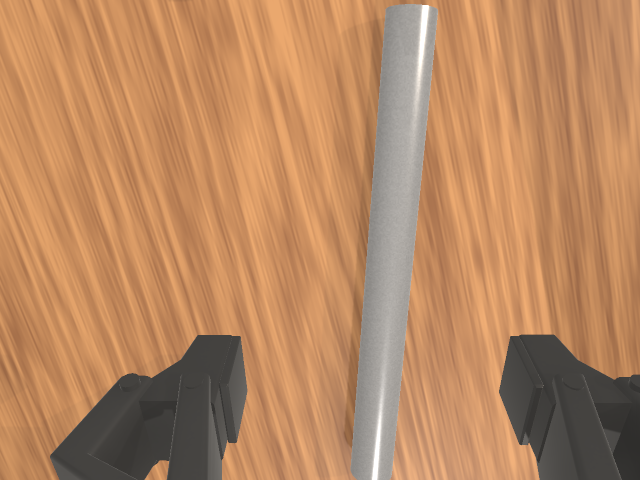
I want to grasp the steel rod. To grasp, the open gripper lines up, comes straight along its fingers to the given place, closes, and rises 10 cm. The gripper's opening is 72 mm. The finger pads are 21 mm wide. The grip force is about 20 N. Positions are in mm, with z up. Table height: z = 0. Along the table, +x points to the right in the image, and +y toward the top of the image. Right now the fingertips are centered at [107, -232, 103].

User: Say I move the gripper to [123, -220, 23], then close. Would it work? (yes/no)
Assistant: no

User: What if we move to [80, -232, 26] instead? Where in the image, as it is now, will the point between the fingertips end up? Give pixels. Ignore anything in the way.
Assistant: [297, 278]

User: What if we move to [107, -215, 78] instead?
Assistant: [368, 279]
